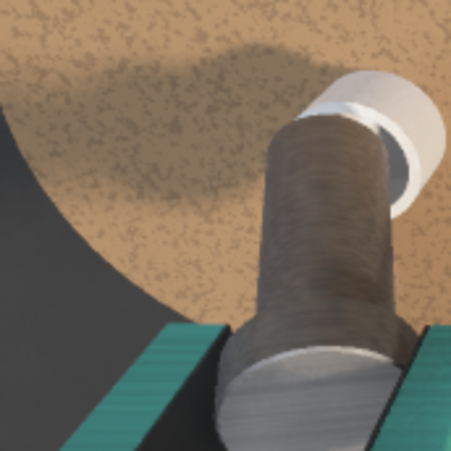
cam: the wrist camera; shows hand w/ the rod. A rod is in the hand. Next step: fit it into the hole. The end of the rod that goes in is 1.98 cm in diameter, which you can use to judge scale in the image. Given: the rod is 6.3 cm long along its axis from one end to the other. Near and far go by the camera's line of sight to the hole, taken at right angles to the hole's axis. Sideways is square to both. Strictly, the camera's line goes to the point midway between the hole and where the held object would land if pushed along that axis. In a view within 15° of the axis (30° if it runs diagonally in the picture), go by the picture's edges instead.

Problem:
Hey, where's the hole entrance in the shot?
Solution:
(352,164)
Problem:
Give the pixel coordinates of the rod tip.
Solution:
(328,153)
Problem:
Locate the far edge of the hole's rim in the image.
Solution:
(322,199)
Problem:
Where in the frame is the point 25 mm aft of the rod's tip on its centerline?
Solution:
(327,244)
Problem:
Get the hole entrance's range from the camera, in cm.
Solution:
24.0 cm
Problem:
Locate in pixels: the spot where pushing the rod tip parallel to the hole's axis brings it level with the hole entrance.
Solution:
(346,133)
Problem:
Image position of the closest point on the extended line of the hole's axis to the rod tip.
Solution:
(335,185)
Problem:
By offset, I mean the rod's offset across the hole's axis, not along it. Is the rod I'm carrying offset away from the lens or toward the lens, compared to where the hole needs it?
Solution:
It's offset toward the lens.
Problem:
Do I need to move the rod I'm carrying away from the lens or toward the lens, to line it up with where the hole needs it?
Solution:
I need to move it away from the lens.
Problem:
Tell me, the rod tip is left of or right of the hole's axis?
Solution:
left
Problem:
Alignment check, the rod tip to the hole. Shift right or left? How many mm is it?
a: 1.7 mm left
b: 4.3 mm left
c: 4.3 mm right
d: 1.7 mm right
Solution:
c
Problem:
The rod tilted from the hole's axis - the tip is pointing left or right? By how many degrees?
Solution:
22° left
